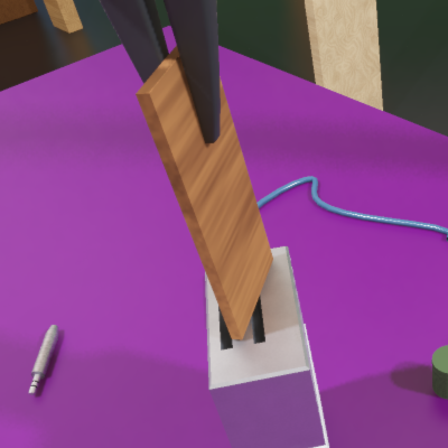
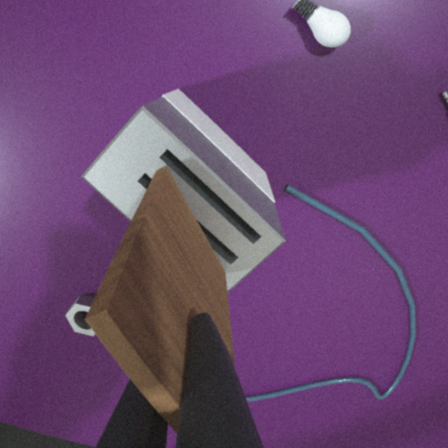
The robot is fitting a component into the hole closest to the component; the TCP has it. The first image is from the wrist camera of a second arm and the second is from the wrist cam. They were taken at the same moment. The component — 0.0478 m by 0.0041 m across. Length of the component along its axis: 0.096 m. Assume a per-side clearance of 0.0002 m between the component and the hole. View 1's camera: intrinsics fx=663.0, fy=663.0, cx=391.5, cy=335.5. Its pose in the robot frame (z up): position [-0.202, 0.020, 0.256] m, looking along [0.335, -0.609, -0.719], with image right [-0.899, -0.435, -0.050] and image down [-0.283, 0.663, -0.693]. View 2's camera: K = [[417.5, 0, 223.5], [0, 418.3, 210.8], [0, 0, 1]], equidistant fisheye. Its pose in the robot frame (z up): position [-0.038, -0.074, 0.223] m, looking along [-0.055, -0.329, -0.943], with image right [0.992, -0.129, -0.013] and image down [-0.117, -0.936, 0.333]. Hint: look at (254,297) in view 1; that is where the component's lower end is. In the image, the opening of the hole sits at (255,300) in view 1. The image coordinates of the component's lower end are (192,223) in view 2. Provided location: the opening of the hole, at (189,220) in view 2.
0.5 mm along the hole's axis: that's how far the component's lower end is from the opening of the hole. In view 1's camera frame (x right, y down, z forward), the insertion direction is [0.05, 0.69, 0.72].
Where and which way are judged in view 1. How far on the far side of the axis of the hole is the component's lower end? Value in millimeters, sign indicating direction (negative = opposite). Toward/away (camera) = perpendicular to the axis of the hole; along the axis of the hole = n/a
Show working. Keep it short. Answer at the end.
View 1: tip at (254,297), hole at (255,300)
View 2: tip at (192,223), hole at (189,220)
Let g be the gap along the axis, d the offset away from view 1's camera, and s the offset to the right in view 1
s ≈ 0.0 mm
In view 1 it looks 1.4 mm out along the axis: 0.75 g + 0.66 d = 1.4
In view 2 it looks 1.4 mm across the axis (right is positive): 0.92 d - 0.4 s = 1.4
Solving: g = 0.5 mm, d = 1.5 mm
So: +1.5
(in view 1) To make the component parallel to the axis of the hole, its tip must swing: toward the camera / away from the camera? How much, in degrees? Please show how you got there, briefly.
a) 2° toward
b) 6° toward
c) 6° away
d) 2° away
If it were straight, the component would be seen about 49° from end-on
It's seen about 51° from end-on
Its tail end leans 51 - 49 = 2° away from the camera, so its tip points toward the camera
So: d
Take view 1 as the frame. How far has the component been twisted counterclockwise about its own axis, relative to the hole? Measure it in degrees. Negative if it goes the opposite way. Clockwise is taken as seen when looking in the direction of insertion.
-19
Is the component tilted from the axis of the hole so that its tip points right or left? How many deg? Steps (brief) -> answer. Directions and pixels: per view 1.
Tip at (254,297)
50 mm back along its center line: (217,190)
If it were straight, that would be at (225,190)
The difference has a component of 6.9 px left
At about 2.94 px/mm, that's 6.9 / 2.94 = 2.3 mm
Its tail end leans asin(2.3 / 50) = 3° that way, so its tip points right
So: 3° right
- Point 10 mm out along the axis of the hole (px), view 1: (249,281)
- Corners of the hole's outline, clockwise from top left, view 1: (245,264), (256,262), (265,341), (253,344)
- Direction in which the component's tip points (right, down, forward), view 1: [0.10, 0.70, 0.71]
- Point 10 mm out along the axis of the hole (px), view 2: (186,230)
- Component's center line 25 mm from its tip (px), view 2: (189,250)
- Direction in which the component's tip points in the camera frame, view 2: [-0.04, -0.32, 0.95]
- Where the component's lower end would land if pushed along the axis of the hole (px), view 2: (192,222)
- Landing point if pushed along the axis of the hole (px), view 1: (254,298)
